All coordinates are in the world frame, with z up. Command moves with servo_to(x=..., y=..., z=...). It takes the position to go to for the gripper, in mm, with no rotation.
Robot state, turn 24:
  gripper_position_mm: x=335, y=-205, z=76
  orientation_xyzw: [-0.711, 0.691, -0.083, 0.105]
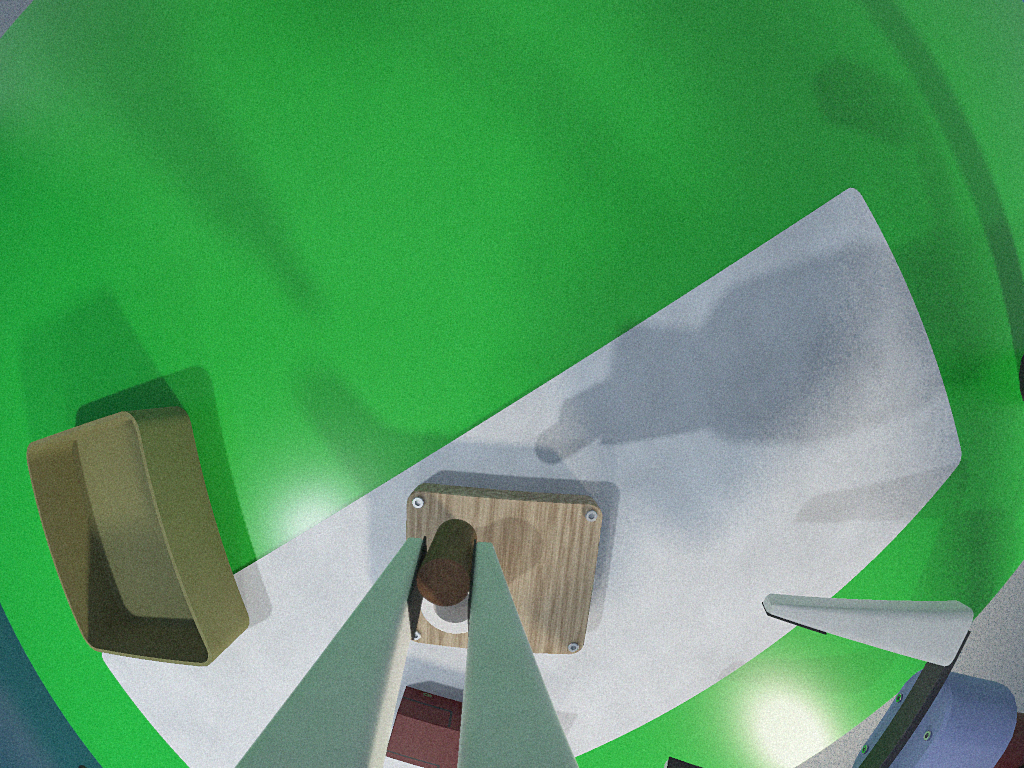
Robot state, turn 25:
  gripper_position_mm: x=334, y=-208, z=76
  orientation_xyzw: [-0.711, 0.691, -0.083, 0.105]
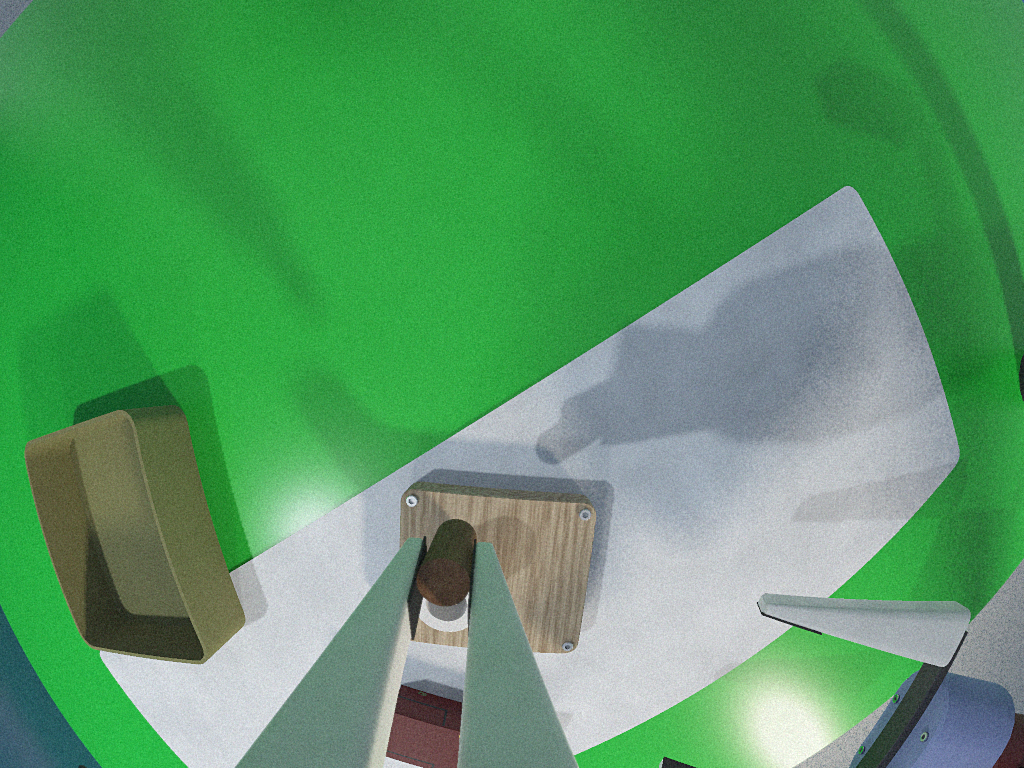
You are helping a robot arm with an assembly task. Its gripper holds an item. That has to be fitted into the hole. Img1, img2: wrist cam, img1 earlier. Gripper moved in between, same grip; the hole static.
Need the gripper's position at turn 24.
x=335, y=-205, z=76

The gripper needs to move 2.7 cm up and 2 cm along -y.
servo_to(x=334, y=-228, z=103)
